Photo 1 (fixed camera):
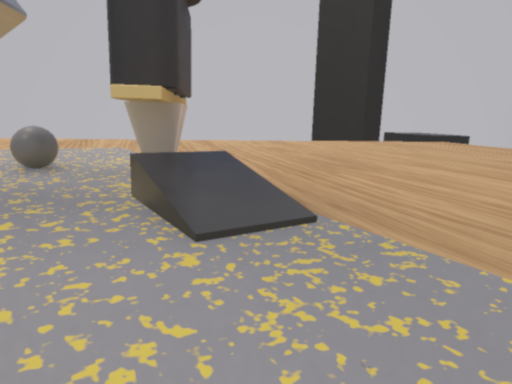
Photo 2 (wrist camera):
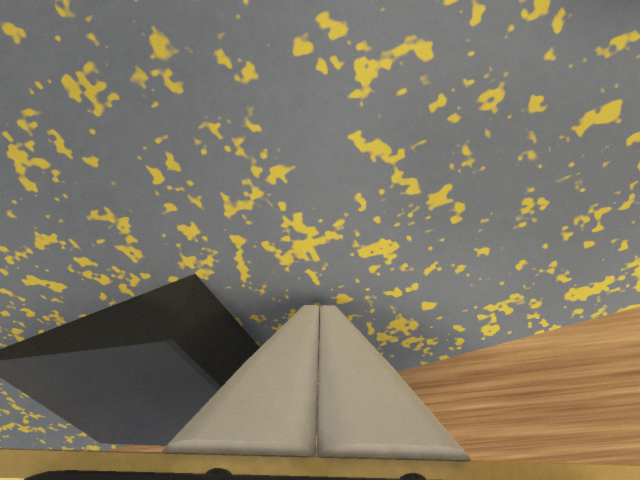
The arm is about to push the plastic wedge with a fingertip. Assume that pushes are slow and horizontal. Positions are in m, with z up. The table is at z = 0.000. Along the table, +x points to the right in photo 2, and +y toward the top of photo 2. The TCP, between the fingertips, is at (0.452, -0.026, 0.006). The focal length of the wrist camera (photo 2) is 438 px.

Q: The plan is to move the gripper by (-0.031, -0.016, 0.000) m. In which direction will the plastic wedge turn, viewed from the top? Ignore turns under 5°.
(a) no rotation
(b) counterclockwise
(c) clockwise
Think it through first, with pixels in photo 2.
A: The push goes from (319, 319) to (218, 354).
In photo 2, it goes mostly left.
The center of mass is at (159, 381). Projected to the push's height, it's at (161, 377).
The push's line passes through the center of mass.
Pushing left, through the center of mass, slides it with almost no turn.
Answer: a

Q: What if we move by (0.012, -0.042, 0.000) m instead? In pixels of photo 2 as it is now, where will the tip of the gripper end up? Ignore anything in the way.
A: (355, 405)
